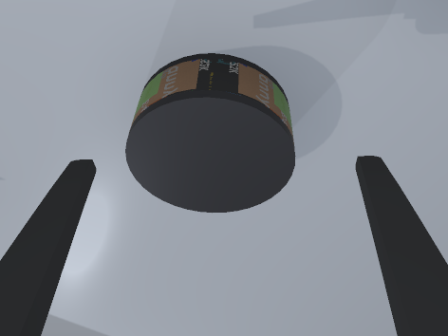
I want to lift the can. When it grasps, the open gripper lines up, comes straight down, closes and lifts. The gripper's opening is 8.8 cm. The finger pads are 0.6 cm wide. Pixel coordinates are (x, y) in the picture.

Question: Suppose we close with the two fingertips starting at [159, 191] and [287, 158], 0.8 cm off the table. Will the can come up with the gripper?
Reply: No
